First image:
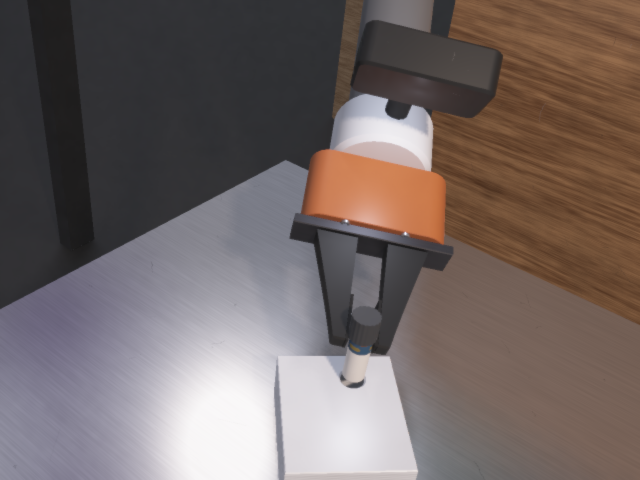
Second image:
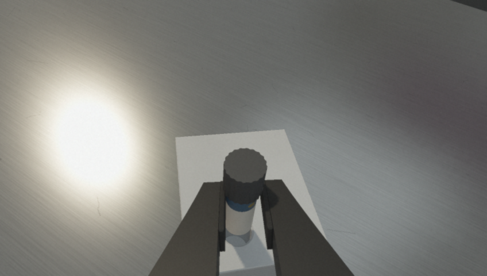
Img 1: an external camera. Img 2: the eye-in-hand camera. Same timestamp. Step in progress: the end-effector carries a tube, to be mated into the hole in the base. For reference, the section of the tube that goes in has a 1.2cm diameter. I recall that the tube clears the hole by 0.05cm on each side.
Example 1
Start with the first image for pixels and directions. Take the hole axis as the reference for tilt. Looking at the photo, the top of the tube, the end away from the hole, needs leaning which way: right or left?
left
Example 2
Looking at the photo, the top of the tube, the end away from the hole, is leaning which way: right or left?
right
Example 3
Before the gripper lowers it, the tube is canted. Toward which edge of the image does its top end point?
Right
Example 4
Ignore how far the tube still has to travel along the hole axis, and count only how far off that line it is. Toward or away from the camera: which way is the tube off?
Toward the camera
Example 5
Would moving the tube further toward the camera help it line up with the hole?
No
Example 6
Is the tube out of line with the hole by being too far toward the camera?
Yes
